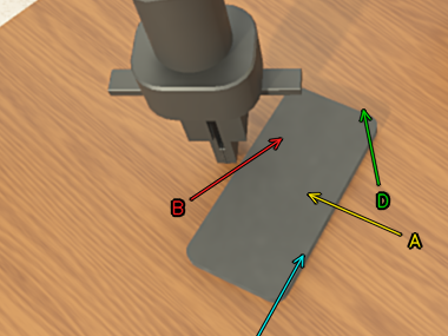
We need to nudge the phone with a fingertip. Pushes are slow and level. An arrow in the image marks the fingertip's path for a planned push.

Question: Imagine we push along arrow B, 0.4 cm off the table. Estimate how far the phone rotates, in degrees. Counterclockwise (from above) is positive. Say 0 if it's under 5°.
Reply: -10
